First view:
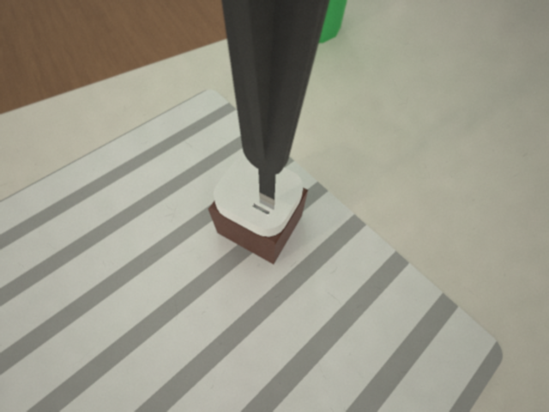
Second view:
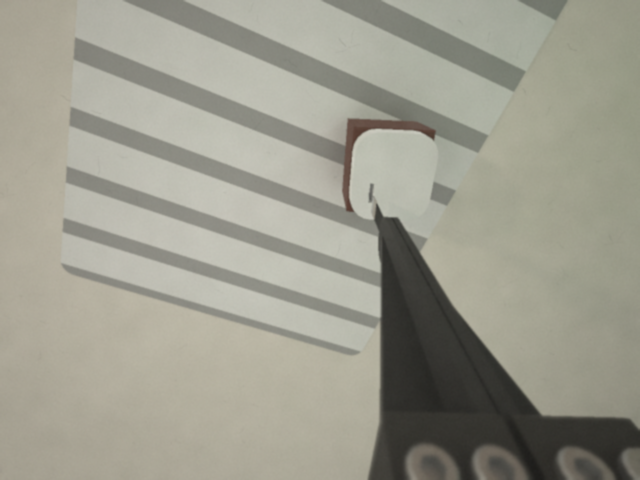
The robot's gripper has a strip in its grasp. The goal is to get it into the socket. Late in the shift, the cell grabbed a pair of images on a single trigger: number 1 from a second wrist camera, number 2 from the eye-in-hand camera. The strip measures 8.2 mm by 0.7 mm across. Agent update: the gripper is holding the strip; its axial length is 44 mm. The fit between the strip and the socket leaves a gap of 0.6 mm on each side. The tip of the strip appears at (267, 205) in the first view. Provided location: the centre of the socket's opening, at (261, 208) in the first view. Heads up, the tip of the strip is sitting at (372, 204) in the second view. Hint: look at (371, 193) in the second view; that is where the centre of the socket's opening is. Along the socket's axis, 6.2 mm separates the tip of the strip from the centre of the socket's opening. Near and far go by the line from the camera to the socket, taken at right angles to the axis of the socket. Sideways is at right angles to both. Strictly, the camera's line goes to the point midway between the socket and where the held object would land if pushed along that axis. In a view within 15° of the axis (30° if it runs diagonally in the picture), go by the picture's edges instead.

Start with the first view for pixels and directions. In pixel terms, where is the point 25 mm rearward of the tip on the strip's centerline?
(266, 177)
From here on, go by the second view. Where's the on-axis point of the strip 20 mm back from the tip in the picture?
(379, 220)
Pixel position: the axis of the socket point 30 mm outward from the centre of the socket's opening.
(382, 216)
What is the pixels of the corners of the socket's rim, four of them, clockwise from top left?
(370, 183), (374, 183), (372, 202), (368, 202)
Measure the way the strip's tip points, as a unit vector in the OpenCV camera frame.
[-0.01, -0.44, 0.90]
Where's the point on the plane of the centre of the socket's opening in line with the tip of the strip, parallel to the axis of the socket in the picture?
(370, 199)
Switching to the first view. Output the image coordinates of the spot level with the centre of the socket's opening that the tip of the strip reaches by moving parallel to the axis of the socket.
(267, 211)
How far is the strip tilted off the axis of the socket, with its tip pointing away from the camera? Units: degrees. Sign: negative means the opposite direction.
0
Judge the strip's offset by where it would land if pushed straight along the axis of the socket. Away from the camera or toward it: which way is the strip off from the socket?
toward
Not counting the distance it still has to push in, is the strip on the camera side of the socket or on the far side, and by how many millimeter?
On the camera side, 1.6 mm.
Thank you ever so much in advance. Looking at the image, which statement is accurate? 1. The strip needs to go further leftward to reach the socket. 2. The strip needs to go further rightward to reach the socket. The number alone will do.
1
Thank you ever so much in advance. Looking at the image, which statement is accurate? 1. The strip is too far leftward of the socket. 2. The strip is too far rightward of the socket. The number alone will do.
2
